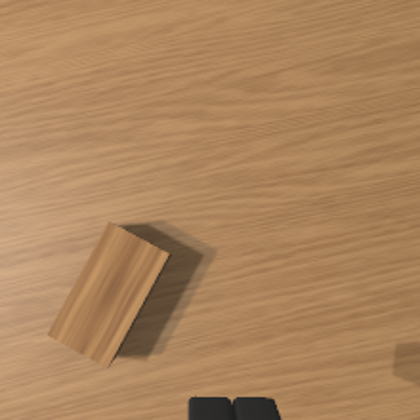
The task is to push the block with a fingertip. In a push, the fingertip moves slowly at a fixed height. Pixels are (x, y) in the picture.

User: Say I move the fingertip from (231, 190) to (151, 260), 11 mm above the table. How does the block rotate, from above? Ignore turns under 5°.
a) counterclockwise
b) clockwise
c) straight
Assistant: c
